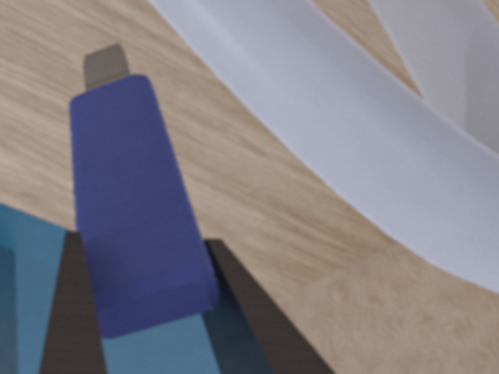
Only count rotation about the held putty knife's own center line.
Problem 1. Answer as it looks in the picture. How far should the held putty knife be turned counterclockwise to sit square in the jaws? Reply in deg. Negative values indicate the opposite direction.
-28
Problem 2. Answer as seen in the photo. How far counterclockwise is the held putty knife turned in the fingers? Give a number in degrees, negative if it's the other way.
28
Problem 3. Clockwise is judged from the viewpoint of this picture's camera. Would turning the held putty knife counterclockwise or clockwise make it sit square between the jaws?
clockwise
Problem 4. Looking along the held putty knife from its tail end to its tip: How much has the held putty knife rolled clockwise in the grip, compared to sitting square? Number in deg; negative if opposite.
-28
